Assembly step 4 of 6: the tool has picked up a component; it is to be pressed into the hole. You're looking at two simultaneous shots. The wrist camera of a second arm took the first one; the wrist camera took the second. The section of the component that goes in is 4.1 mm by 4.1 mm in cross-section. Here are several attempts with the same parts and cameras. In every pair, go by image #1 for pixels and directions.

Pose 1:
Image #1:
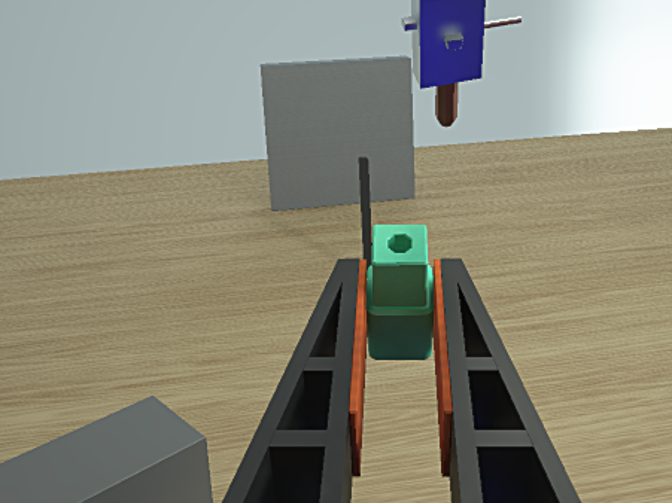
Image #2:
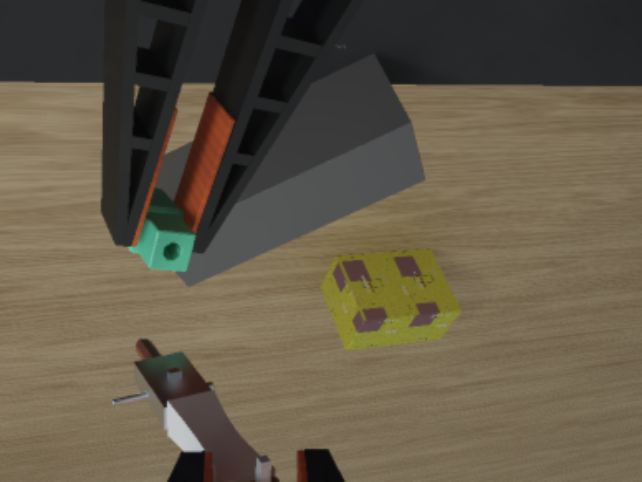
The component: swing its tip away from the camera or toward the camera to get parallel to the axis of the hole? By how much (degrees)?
Toward, 2°
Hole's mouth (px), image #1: (399, 243)
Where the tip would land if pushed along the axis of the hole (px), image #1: (443, 180)
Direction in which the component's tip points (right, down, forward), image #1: [0.04, 0.75, 0.66]

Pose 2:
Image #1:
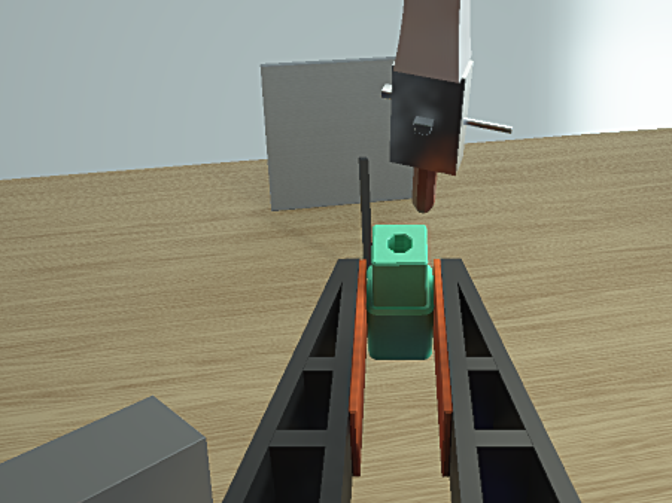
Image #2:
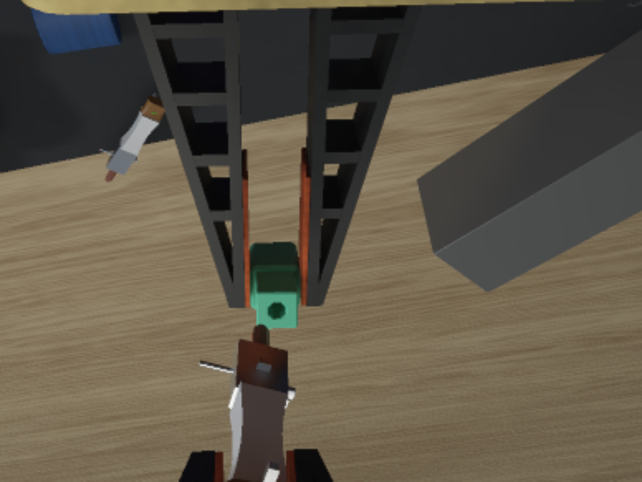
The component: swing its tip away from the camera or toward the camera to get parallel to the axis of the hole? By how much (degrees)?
Away, 2°
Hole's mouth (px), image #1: (399, 243)
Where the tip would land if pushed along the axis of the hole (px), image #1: (422, 244)
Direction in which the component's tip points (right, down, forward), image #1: [-0.02, 0.79, 0.61]

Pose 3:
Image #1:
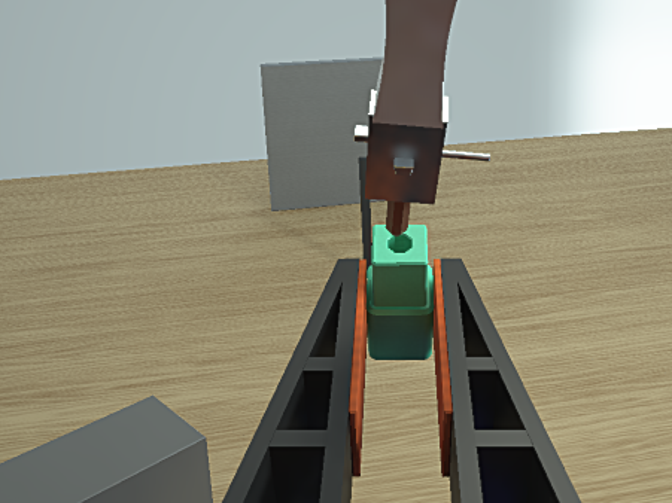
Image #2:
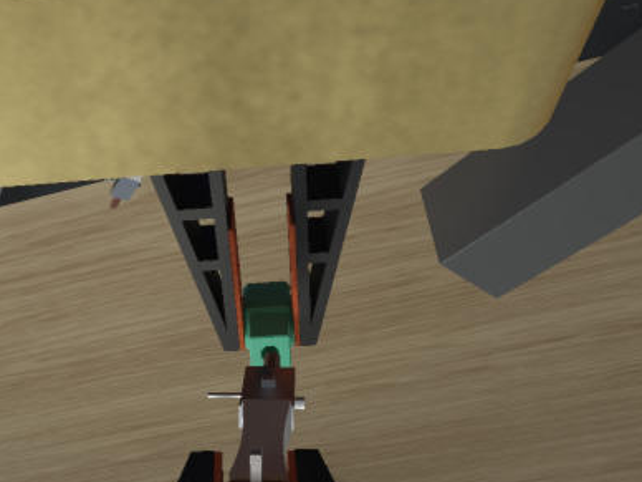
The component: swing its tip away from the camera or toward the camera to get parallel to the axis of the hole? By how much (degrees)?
Toward, 7°
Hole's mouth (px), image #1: (399, 243)
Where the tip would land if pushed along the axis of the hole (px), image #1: (396, 257)
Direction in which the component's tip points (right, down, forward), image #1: [-0.06, 0.70, 0.71]

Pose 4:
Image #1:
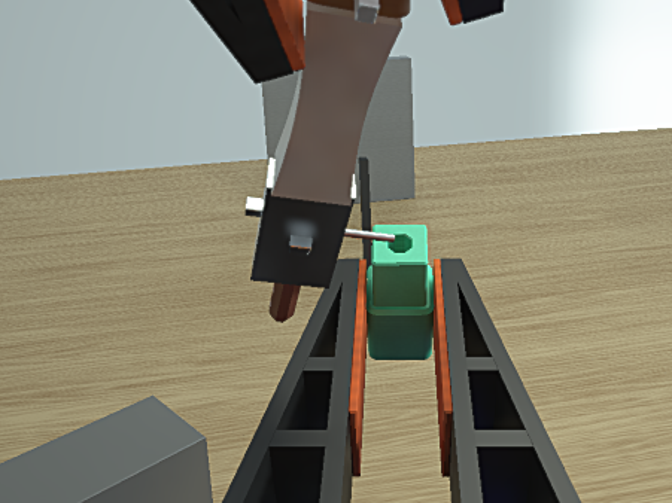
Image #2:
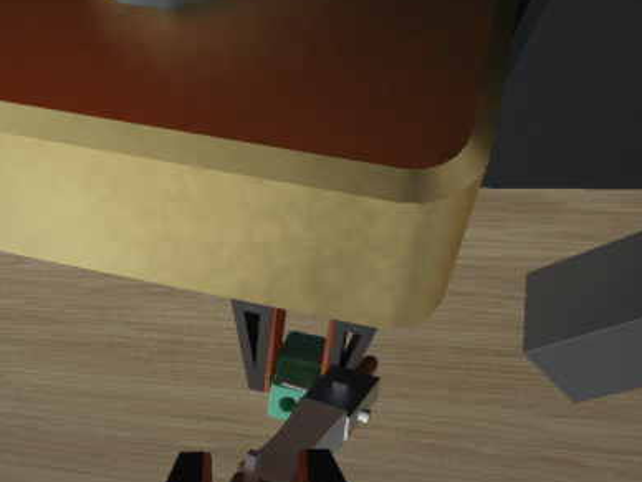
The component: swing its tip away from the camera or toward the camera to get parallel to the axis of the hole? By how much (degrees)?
Toward, 2°
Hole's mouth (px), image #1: (399, 243)
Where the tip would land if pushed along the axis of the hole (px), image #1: (284, 343)
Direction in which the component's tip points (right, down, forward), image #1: [-0.23, 0.75, 0.62]

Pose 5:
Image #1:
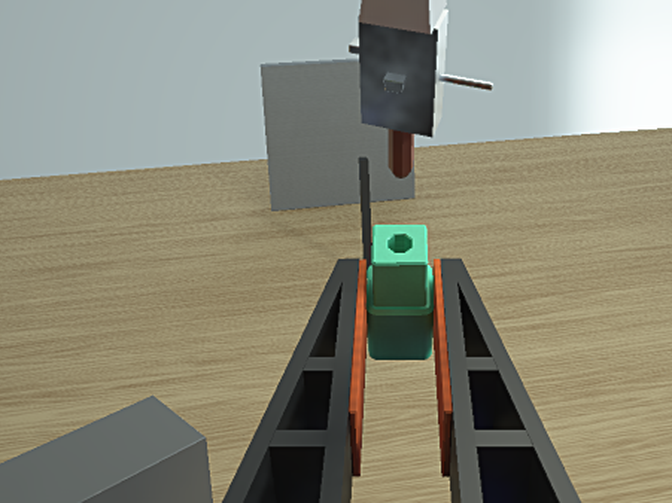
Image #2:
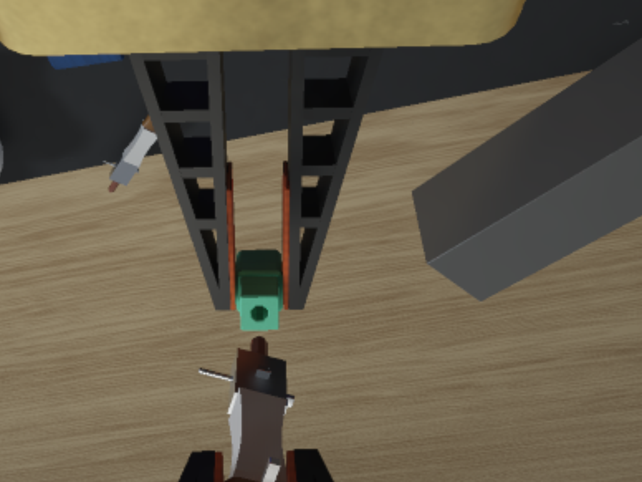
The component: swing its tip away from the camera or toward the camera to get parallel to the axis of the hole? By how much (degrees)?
Toward, 1°
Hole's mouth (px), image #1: (399, 243)
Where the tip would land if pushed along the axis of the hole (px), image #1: (401, 256)
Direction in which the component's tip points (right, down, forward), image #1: [0.00, 0.77, 0.64]
